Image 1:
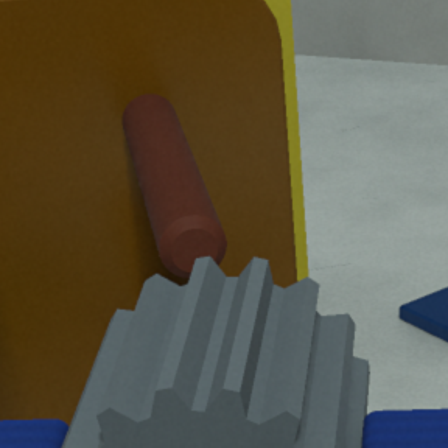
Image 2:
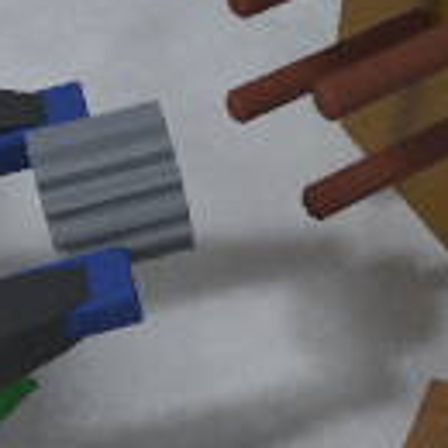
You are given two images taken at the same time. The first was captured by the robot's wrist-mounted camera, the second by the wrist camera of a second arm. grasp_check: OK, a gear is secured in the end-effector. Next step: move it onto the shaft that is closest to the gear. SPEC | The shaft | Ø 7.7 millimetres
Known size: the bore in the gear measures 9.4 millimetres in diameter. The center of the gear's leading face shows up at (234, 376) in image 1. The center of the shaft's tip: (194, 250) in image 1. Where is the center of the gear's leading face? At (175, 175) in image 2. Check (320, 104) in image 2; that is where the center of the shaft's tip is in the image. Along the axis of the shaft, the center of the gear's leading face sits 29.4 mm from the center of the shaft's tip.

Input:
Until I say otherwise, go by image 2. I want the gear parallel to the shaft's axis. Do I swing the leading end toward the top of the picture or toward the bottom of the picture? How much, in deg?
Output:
10° up

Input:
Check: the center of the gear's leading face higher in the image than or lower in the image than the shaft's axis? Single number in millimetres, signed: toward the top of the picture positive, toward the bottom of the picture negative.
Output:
-0.6

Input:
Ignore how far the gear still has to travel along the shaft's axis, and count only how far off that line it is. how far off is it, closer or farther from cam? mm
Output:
farther, 1.0 mm

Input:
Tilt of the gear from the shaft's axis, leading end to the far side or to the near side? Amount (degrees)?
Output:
13° to the near side

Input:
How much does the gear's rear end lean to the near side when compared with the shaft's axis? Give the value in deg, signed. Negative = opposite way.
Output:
-13
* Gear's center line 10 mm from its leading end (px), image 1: (221, 436)
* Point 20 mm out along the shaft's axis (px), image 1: (219, 324)
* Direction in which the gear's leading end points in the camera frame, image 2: [0.96, -0.26, 0.09]
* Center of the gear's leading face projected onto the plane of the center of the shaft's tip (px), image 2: (319, 108)
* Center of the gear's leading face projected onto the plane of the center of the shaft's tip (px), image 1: (194, 260)
